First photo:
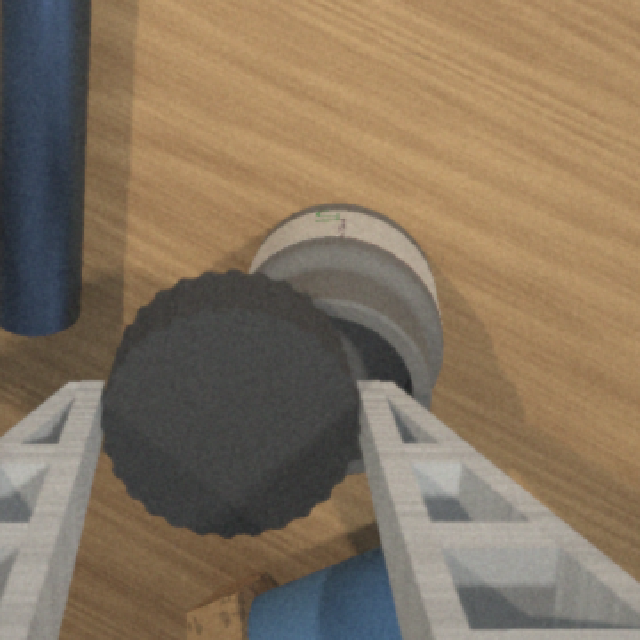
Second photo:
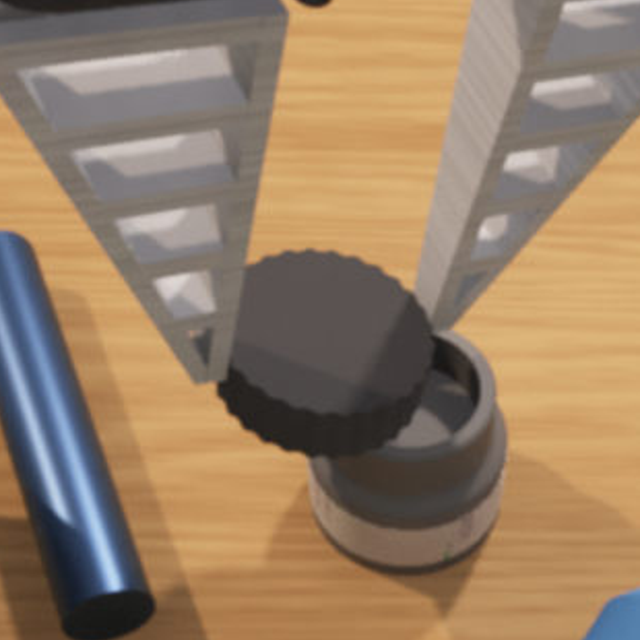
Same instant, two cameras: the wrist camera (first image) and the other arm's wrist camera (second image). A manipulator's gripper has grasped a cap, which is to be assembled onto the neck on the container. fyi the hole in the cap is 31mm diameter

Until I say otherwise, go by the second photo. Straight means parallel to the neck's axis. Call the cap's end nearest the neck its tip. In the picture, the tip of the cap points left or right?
left
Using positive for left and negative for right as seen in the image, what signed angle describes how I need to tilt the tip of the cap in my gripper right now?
-10°
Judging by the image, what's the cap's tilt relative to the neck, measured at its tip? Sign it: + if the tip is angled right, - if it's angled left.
-10°
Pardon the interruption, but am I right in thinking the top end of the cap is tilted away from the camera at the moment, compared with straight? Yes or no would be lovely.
Yes
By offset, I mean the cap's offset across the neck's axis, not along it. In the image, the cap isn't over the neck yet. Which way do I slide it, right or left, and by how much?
Right, 15.3 mm
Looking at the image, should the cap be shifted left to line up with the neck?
No
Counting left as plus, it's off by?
15.3 mm
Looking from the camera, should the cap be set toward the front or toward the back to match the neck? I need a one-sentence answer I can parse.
It should be set toward the back.
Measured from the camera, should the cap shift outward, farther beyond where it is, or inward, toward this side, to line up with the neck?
Outward
